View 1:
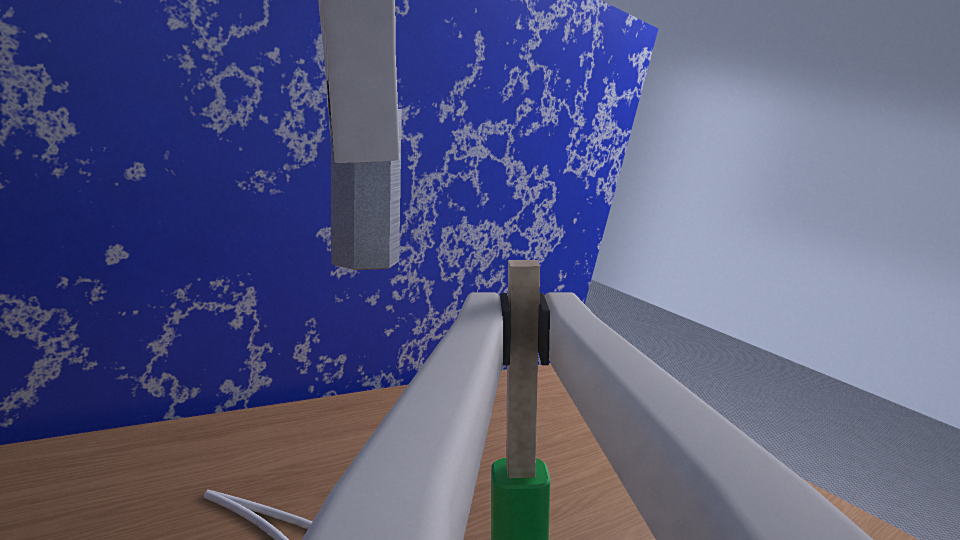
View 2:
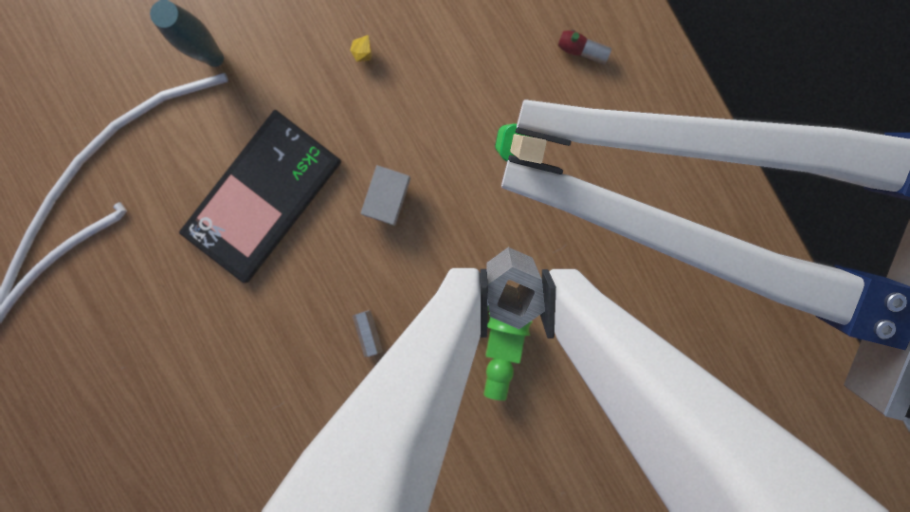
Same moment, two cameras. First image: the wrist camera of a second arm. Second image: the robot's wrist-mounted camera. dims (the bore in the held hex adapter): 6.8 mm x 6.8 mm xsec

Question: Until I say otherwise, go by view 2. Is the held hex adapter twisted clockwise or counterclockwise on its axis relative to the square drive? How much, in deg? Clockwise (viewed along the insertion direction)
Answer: 12 degrees clockwise
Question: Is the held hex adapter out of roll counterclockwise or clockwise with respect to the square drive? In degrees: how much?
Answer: 12 degrees clockwise
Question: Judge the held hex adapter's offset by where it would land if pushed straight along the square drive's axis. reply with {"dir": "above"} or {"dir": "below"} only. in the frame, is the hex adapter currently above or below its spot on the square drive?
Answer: {"dir": "below"}
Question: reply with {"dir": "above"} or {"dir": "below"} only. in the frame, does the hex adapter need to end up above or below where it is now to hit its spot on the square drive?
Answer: {"dir": "above"}
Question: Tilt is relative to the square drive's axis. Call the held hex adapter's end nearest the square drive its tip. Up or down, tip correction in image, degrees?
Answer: Up 3°
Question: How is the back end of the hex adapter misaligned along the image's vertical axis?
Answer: Tilted up
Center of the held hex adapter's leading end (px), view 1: (365, 263)
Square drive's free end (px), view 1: (523, 263)
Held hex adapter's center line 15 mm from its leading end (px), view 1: (366, 192)
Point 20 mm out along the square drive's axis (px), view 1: (525, 170)
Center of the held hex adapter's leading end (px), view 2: (511, 272)
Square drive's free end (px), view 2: (532, 149)
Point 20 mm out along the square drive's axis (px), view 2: (539, 152)
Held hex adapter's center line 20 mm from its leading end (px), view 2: (513, 287)
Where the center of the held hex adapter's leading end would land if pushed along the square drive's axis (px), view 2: (510, 272)
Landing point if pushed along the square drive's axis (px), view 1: (365, 265)
